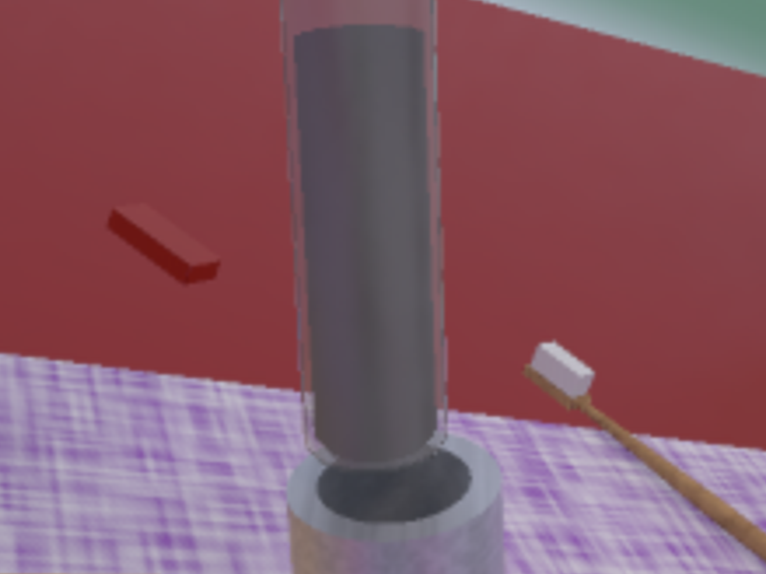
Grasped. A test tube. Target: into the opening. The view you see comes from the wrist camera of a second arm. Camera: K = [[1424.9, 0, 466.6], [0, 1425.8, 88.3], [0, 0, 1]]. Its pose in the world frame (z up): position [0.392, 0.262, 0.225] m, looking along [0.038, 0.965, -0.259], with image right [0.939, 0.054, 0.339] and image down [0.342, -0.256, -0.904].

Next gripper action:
Move the test tube 1.5 mm right and 3.7 mm to the near side. Then guide it straight in.
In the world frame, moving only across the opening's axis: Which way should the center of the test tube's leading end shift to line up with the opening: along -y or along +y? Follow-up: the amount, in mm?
-y, 3.5 mm
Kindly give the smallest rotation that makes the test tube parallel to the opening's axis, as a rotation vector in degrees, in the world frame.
[2, -1, 1]
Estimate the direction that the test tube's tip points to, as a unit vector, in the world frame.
[0.37, -0.04, -0.93]
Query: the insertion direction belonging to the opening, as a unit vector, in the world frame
[0.38, 0.00, -0.93]
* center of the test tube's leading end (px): (376, 443)
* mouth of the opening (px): (394, 481)
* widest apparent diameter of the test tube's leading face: 129 px
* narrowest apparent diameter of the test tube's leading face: 59 px
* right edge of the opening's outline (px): (471, 474)
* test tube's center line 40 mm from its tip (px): (359, 55)
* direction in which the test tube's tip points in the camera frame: [0.03, 0.98, 0.22]
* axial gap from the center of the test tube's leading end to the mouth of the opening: 2.2 mm
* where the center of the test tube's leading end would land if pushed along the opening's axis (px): (377, 463)
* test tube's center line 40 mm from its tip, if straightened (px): (352, 58)
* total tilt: 2°
